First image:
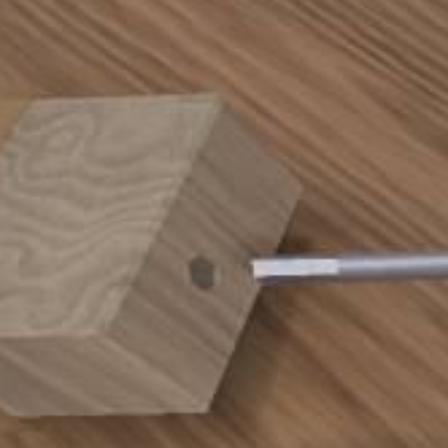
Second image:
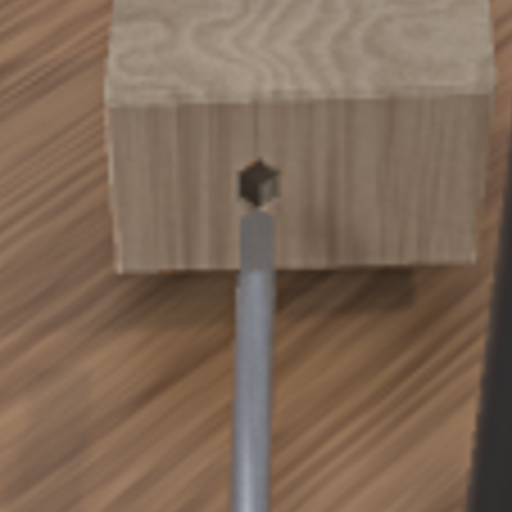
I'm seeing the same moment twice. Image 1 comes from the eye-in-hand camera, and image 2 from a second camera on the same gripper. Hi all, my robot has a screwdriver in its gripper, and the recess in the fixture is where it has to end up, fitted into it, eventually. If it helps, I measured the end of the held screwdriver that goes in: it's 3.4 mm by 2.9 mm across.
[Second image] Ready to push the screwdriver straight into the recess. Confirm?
Yes. It's lined up and straight, so guide it straight in.
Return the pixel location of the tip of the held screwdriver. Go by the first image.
(261, 270)
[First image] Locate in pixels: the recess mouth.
(205, 273)
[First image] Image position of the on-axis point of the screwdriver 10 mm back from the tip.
(346, 268)
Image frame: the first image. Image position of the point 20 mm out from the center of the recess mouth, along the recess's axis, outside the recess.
(375, 268)
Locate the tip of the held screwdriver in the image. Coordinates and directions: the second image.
(257, 226)
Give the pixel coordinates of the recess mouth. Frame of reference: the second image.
(259, 186)
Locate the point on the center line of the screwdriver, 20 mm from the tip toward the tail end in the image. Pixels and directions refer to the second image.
(253, 361)
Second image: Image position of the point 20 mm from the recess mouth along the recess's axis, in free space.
(255, 316)
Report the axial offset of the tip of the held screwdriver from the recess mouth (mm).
6.8
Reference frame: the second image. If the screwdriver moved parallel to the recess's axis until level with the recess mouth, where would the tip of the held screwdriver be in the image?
(258, 183)
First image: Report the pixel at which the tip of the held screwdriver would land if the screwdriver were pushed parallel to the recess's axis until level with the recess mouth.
(203, 272)
